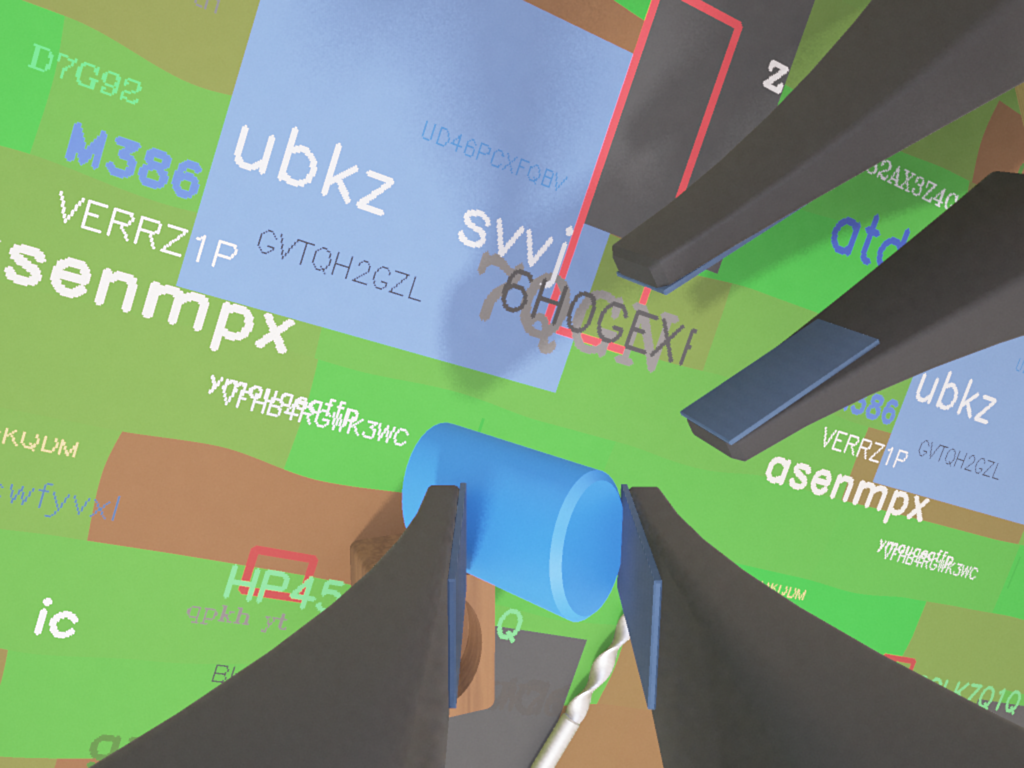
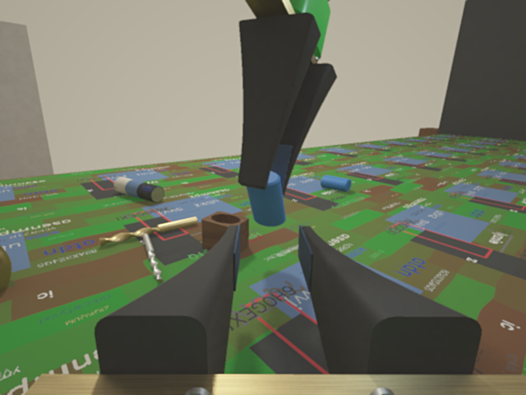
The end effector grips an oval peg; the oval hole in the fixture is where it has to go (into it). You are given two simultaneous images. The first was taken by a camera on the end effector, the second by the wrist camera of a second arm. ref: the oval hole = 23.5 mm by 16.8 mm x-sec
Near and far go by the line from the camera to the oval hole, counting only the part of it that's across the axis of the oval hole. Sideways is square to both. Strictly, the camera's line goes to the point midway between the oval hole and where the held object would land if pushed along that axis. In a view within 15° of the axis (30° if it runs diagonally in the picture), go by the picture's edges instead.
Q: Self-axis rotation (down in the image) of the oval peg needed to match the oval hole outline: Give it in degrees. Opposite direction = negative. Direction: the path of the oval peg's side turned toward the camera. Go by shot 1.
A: 0.0
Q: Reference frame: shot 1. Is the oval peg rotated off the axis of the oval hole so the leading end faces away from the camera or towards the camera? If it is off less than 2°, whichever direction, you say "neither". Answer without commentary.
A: Towards
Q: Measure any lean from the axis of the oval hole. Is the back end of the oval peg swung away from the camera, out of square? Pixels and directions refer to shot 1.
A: Yes
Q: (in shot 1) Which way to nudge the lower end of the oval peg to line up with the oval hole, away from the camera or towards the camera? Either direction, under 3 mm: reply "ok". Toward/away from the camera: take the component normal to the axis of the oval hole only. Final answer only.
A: Away
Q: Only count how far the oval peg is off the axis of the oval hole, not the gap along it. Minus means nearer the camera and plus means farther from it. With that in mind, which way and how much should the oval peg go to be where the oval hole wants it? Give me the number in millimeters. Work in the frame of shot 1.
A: +30.3 mm
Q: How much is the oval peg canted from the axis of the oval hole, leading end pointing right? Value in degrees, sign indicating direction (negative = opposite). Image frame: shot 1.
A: -18.5
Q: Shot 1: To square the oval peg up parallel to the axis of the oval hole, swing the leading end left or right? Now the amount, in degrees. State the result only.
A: 18.5° right
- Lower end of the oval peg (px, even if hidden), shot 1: x=435, y=487
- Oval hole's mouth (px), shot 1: x=439, y=650
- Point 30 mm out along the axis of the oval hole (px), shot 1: x=501, y=742
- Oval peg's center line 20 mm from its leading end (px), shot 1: x=520, y=520
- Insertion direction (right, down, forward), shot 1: [-0.39, -0.23, 0.89]
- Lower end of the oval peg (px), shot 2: x=269, y=219
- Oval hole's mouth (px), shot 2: x=225, y=218
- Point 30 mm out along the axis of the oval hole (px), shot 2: x=225, y=178
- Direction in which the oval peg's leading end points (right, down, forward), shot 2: [0.16, 0.79, 0.59]
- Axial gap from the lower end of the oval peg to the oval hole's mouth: 6.5 mm
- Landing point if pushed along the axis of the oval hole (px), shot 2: x=269, y=227
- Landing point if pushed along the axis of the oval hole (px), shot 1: x=424, y=475
